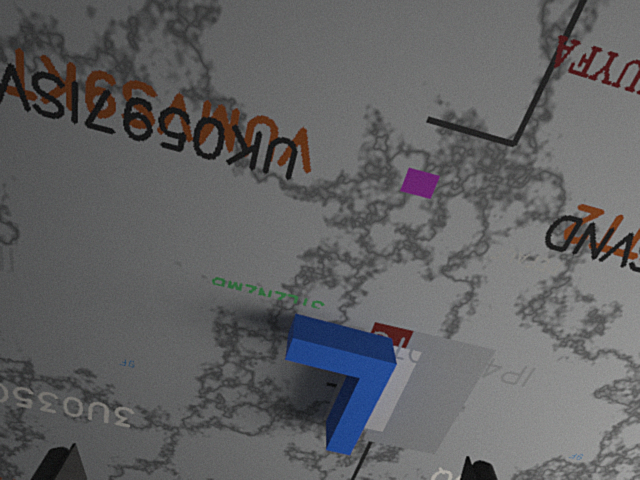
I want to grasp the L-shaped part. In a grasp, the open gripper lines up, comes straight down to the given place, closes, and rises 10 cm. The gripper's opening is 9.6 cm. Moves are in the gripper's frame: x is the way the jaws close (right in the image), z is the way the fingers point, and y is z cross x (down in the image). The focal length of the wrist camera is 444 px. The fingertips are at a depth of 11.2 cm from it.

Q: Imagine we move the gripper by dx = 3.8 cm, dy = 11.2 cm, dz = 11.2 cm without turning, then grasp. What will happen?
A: It's held firmly, and lifts cleanly.

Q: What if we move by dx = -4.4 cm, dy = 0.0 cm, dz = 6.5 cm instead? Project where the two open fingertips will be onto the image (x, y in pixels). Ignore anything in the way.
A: [49, 305] and [300, 313]

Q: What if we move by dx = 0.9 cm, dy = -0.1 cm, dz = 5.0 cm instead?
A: [178, 331] and [449, 340]
